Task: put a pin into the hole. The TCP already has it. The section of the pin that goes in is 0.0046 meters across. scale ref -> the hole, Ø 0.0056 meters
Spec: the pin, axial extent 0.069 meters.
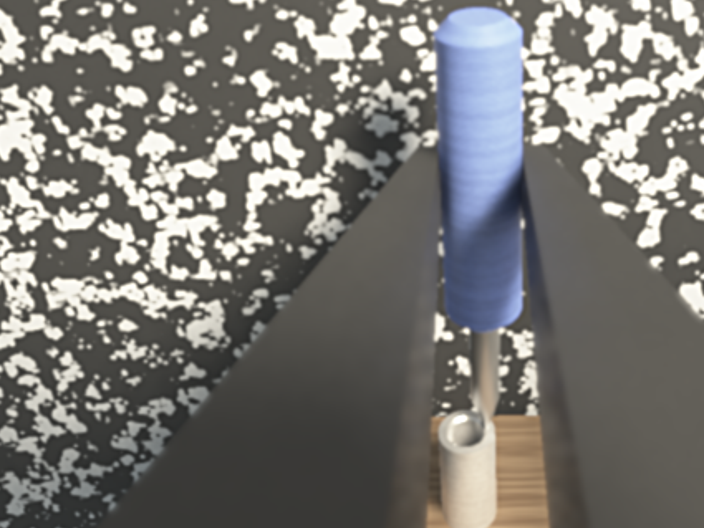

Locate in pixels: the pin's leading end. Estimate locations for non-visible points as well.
[485, 427]

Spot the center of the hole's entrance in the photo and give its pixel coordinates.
[466, 431]

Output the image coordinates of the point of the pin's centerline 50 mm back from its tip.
[480, 151]

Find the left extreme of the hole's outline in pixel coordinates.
[449, 431]

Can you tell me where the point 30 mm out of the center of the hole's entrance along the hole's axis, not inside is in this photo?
[461, 271]

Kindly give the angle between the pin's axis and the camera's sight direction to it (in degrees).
44°

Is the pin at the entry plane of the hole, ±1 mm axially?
yes

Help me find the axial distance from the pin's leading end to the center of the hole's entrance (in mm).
0 mm

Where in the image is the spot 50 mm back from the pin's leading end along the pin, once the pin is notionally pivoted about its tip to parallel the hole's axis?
[479, 145]

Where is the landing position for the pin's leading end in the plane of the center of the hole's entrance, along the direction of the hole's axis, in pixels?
[485, 428]

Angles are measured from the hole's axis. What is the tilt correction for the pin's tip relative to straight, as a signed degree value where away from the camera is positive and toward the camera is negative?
-2°

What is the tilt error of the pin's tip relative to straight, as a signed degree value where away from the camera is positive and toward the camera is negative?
+2°

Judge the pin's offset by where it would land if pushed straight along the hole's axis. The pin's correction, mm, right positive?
-3 mm

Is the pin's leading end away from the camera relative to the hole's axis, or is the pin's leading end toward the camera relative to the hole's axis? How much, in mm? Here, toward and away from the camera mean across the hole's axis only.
0 mm

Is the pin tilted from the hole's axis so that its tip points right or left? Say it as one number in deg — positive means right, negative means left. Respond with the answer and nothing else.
0
